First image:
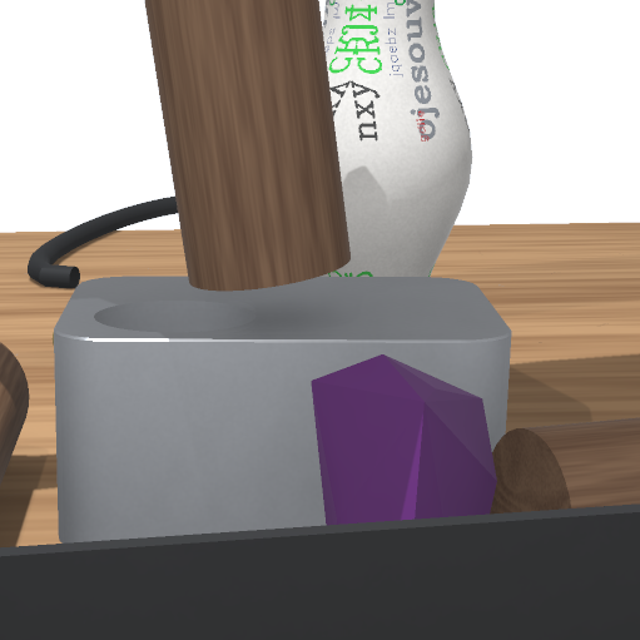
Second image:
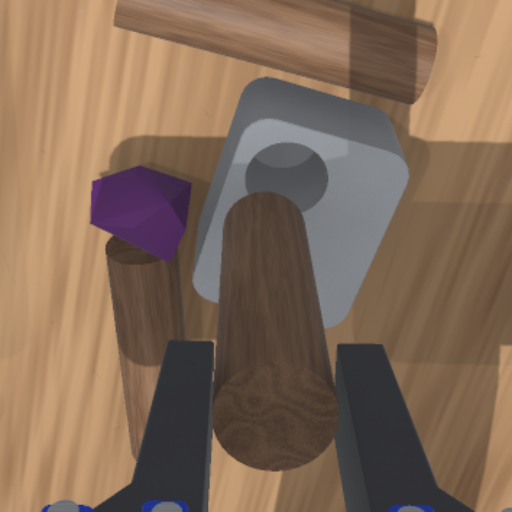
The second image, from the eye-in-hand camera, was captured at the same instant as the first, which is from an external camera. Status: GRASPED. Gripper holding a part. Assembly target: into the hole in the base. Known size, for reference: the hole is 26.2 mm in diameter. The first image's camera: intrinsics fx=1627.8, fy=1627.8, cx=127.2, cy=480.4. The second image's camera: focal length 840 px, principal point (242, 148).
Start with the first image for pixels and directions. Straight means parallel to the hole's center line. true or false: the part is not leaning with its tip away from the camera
false
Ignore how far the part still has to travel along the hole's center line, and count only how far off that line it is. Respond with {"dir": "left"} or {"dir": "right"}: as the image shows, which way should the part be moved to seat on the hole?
{"dir": "left"}
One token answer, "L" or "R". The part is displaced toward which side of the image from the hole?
R
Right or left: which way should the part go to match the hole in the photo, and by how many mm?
Left, 15.0 mm
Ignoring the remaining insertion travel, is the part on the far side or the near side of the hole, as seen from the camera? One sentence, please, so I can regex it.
It is on the near side.
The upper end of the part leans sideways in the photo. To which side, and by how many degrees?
Left, 9°
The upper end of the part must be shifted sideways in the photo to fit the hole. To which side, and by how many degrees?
Right, 9°
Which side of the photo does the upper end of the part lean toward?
The left.
